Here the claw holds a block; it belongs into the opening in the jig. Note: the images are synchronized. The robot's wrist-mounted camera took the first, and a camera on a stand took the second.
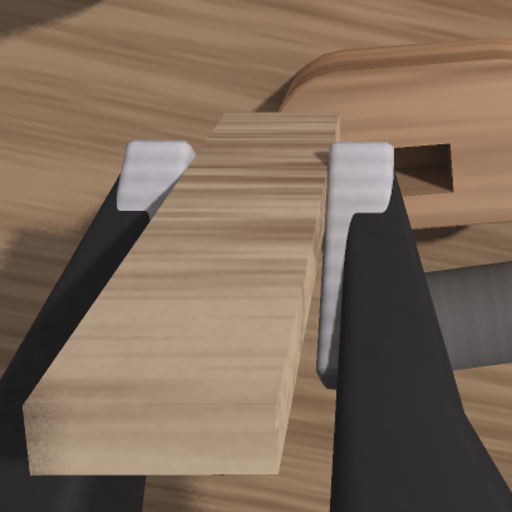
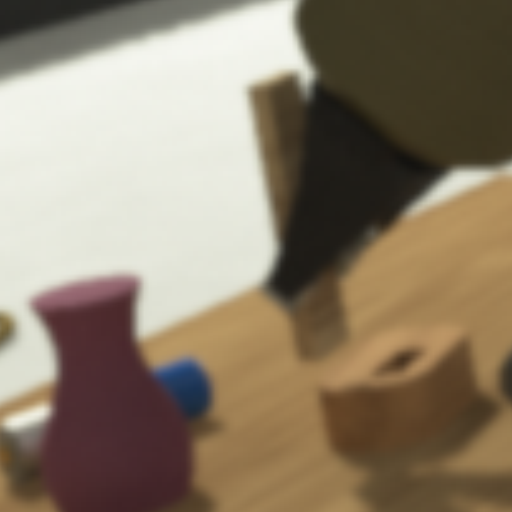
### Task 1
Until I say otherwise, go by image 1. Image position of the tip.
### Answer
[283, 129]
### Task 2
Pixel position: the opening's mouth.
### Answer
[390, 172]
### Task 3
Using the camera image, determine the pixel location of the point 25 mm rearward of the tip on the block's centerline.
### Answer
[252, 202]
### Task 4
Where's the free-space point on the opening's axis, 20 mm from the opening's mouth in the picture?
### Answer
[389, 232]
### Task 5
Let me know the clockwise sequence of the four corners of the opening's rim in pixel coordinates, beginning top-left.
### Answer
[327, 153], [450, 143], [453, 192], [332, 201]
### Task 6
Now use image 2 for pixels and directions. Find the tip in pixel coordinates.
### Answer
[324, 351]
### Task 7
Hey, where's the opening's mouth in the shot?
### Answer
[399, 362]
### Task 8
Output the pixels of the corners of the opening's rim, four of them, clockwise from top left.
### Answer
[368, 376], [396, 350], [429, 347], [402, 373]
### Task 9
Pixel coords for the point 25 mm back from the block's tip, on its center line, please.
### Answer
[304, 241]
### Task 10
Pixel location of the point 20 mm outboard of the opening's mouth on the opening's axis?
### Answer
[384, 276]
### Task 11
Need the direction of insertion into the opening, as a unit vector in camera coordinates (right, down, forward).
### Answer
[0.15, 0.98, 0.16]
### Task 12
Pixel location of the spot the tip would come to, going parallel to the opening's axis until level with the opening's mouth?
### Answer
[331, 385]
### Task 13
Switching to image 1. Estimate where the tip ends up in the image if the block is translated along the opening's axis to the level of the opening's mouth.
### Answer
[290, 112]
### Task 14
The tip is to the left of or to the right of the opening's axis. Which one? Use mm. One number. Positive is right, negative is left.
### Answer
-17
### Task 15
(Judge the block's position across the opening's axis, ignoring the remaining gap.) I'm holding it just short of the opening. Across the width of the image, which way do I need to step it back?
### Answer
To the right.
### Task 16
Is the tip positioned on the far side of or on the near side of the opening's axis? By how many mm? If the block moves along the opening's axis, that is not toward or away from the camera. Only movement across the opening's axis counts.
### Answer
6 mm to the near side
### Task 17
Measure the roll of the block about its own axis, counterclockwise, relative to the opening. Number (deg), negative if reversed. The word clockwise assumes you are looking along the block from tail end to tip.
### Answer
-5
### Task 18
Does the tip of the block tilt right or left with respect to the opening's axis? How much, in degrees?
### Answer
0°
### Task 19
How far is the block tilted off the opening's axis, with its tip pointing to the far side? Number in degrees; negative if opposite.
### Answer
1
